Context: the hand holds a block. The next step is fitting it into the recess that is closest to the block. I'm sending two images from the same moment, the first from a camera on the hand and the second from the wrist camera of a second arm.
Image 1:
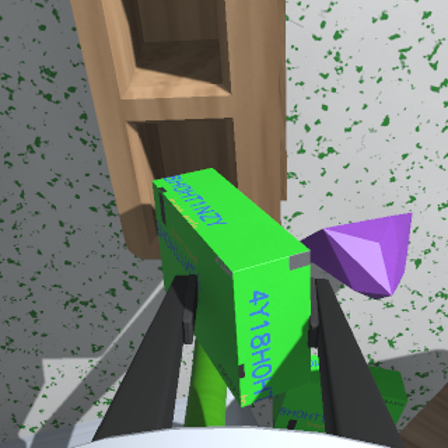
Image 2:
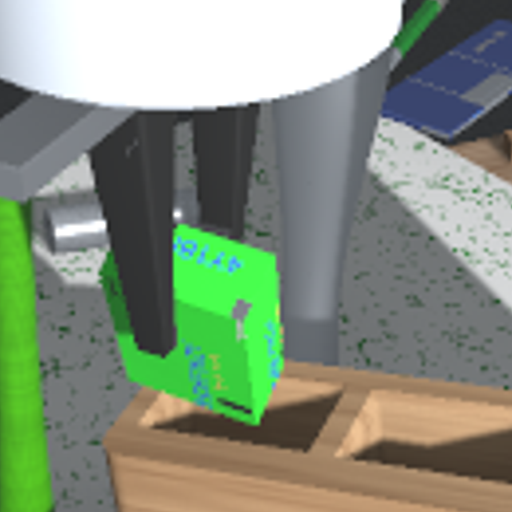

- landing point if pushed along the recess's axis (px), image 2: (210, 400)

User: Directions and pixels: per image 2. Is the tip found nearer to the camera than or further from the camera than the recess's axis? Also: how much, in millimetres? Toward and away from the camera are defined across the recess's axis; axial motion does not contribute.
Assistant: further, 3.9 mm

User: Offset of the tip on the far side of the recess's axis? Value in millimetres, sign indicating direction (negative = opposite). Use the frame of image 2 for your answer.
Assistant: 3.9
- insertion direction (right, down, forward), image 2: [0.11, 0.85, 0.52]
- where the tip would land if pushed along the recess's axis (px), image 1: (190, 211)
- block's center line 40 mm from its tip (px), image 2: (190, 283)
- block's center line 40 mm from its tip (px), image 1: (256, 310)
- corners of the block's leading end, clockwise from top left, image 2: (158, 322), (283, 366), (256, 426), (129, 380)
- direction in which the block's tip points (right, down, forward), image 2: [0.06, 0.47, 0.88]
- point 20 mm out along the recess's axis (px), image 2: (232, 330)
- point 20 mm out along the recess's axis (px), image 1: (180, 240)
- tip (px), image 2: (206, 373)

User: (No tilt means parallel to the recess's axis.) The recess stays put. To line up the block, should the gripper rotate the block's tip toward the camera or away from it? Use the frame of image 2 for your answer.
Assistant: Rotate the tip 30° toward the camera.

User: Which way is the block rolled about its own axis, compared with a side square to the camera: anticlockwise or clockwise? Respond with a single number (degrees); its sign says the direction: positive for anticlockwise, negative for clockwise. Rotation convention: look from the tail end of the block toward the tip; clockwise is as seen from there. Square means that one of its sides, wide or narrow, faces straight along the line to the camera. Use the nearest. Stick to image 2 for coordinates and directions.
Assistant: -33
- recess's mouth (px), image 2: (242, 405)
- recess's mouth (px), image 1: (187, 187)
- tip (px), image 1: (187, 229)

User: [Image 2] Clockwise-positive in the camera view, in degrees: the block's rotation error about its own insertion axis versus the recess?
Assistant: 3°

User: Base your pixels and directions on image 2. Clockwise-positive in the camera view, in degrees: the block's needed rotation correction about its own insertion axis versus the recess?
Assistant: -3°
